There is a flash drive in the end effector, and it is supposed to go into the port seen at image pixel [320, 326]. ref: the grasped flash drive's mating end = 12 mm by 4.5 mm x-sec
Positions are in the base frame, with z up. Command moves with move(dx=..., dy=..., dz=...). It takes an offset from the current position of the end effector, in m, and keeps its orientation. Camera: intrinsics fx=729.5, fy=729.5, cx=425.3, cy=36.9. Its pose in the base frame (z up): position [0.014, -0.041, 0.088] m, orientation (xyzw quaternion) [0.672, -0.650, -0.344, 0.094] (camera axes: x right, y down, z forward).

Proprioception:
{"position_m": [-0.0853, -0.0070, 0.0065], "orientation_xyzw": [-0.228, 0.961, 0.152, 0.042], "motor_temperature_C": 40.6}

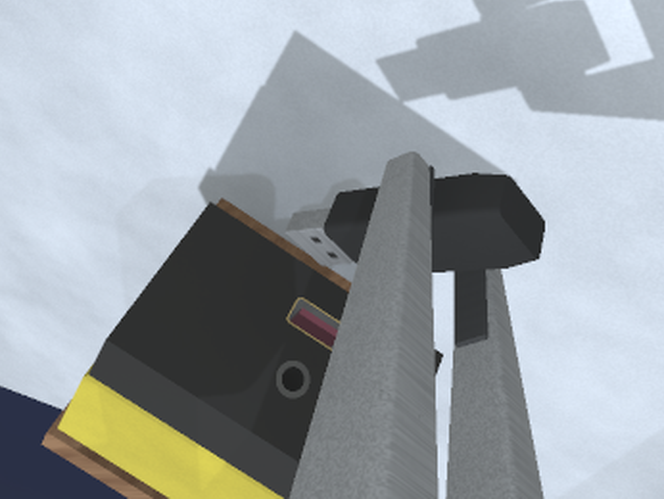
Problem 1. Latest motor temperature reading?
40.6 C
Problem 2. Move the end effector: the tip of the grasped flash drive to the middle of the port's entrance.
move(dx=-0.0148, dy=-0.0044, dz=0.0083)
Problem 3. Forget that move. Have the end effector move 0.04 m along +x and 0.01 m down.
move(dx=0.0400, dy=0.0000, dz=-0.0100)
